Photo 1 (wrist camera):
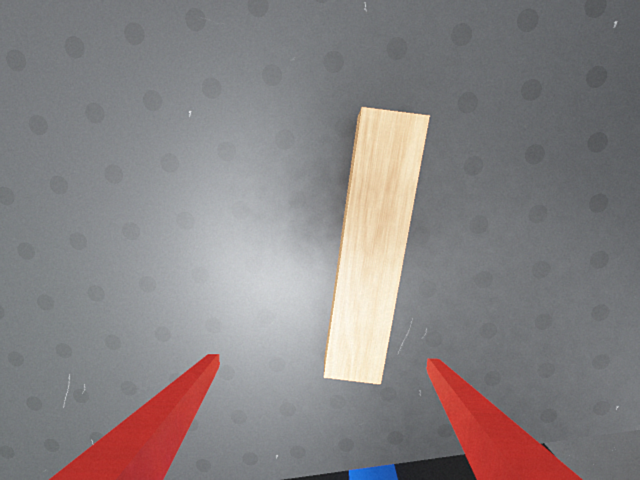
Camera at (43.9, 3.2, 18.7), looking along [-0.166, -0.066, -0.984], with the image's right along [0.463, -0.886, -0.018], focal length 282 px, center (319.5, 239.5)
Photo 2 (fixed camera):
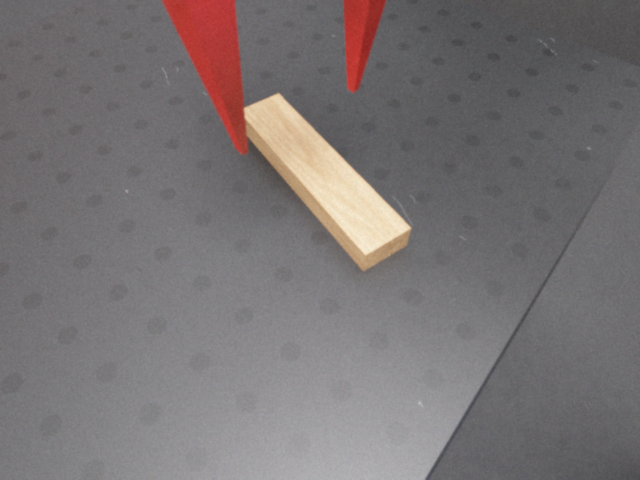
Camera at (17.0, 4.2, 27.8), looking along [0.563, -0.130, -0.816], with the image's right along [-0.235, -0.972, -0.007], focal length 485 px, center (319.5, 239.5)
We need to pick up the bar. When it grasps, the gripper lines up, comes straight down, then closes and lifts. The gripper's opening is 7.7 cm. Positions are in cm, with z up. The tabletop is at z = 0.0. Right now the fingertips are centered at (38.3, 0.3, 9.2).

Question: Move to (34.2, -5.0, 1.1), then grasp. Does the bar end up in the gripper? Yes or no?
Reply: Yes

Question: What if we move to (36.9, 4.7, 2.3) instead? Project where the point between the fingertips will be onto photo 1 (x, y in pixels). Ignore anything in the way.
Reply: (249, 279)

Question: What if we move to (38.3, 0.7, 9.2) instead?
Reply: (313, 357)
